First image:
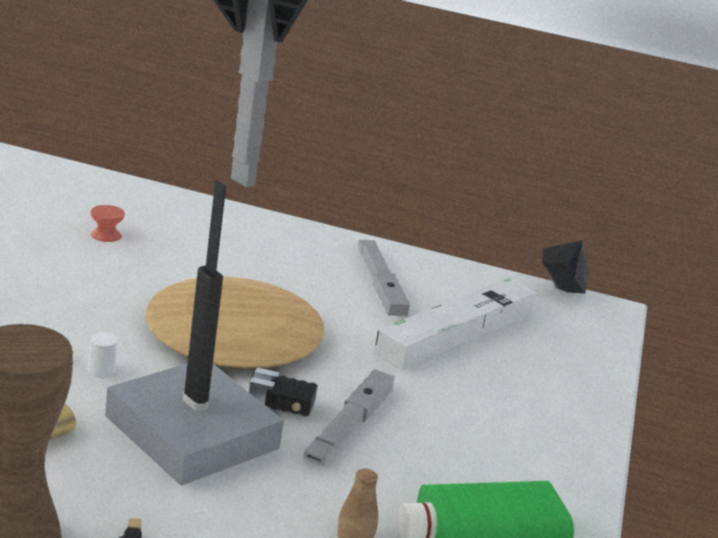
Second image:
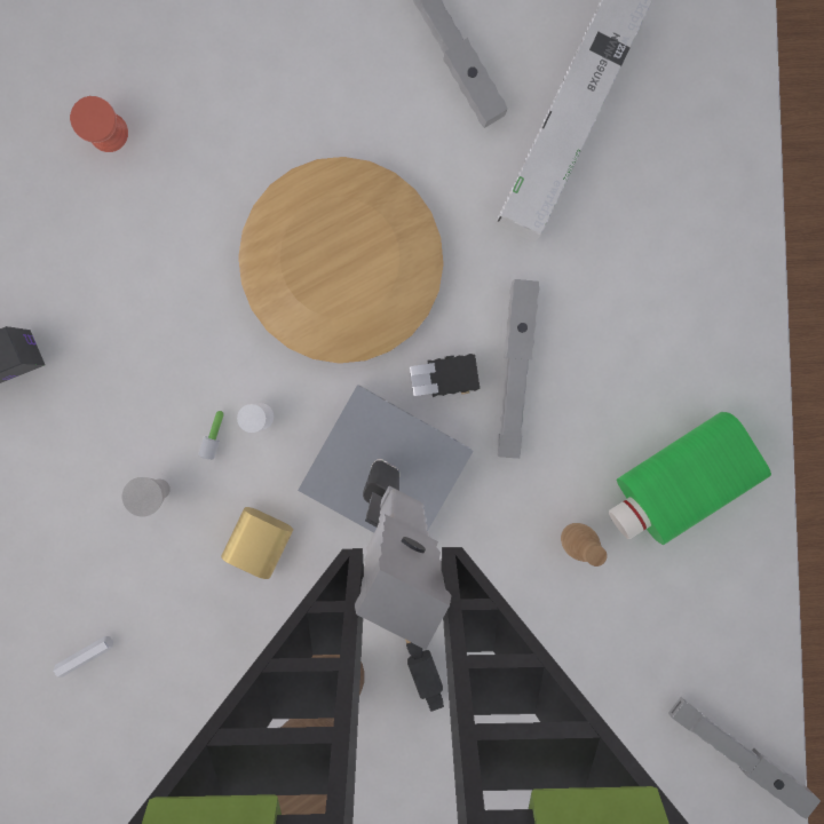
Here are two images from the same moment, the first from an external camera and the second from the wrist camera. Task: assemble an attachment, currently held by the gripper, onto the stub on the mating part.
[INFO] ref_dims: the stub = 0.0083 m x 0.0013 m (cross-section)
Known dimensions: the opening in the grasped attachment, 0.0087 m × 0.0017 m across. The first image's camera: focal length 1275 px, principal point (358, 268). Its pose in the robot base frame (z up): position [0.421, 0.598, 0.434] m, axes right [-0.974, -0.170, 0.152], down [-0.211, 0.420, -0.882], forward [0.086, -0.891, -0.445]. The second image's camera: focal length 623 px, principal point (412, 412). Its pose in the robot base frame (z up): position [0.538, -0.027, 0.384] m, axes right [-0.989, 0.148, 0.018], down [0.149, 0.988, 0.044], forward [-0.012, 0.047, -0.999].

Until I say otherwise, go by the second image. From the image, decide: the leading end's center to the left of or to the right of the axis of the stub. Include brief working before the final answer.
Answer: Leading end at (401, 501), stub at (376, 525)
Gap along the axis ≈ 0.1 mm
Pushed straight on, it lands at (401, 501)
Its miss has a component of 25.6 px to the right
Scale that way ≈ 2.97 px/mm
Offset = 25.6 / 2.97 = 8.6 mm
Answer: right
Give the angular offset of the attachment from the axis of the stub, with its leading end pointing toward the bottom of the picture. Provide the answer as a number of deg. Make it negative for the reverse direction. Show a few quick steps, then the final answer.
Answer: Leading end at (401, 501)
50 mm back along its center line: (402, 538)
If it were straight, that would be at (402, 538)
The difference has a component of 0.0 px toward the top of the picture
At about 3.85 px/mm, that's 0.0 / 3.85 = 0.0 mm
Its back end leans asin(0.0 / 50) = 0° that way
Answer: 0
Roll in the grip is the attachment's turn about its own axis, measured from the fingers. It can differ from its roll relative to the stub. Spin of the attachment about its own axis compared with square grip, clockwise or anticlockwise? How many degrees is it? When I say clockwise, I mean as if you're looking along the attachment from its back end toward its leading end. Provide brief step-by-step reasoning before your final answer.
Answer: Across its leading end, its midline runs from (385, 493) to (418, 510)
Square in the fingers, that would run from (382, 502) to (420, 501)
So it's rolled about 28° clockwise
Answer: 28 degrees clockwise
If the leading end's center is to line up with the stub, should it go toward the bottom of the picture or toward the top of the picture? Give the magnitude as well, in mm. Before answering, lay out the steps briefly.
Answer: Leading end at (401, 501), stub at (376, 525)
Gap along the axis ≈ 0.1 mm
Pushed straight on, it lands at (401, 501)
Its miss has a component of 23.8 px toward the top of the picture
Scale that way ≈ 2.94 px/mm
Offset = 23.8 / 2.94 = 8.1 mm
Answer: 8.1 mm down
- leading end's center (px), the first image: (242, 181)
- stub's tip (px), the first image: (220, 182)
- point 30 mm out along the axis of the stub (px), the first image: (227, 127)
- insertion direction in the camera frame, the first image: [-0.15, 0.88, 0.45]
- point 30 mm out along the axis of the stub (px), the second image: (372, 549)
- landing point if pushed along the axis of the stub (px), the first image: (242, 182)
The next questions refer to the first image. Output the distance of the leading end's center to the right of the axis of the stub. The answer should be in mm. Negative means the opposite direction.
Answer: +11.0
